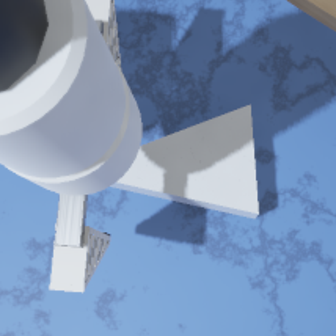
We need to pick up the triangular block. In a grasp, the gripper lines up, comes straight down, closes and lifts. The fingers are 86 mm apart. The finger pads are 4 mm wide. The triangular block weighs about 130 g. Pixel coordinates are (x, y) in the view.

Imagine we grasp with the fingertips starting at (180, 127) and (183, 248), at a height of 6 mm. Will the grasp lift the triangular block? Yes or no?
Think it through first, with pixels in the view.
Way in: clear.
The fingers overlap it by 27 mm from their tips.
Width at the pads: 42 mm
Once gripped, the pads press on it about 15° from head-on.
Weight: about 130 g
Center of mass: (194, 168), 9 mm horizontally from the middle of where it's gripped
The pads can hold that.
Answer: Yes
